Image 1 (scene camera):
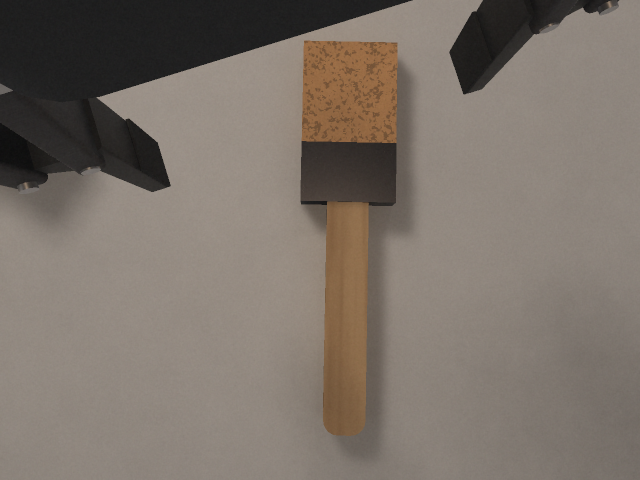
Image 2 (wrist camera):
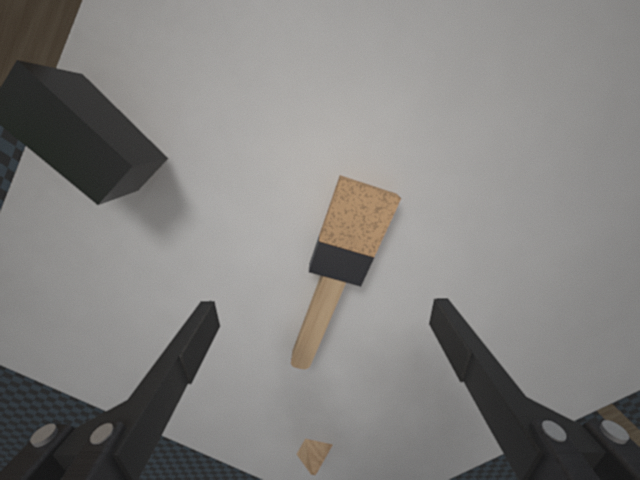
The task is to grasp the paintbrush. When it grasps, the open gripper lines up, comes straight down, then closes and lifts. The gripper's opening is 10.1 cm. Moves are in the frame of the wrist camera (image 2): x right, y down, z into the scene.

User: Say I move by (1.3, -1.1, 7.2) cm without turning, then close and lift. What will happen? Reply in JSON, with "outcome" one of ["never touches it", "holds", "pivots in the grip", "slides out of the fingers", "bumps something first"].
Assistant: {"outcome": "holds"}

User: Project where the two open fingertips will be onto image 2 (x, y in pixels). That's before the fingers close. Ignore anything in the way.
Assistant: (273, 271) and (407, 269)

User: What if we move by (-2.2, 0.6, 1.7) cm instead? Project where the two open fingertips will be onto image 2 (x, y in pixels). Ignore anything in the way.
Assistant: (190, 316) and (377, 313)

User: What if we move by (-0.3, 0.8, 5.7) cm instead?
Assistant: (246, 301) and (391, 299)

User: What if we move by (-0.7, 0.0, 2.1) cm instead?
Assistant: (220, 302) and (401, 300)

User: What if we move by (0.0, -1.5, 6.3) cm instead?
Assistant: (253, 267) and (392, 265)

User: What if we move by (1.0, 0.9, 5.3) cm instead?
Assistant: (262, 304) and (411, 302)

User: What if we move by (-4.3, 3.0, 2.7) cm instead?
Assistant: (163, 350) and (336, 349)

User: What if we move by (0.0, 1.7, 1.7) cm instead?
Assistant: (230, 336) and (417, 334)
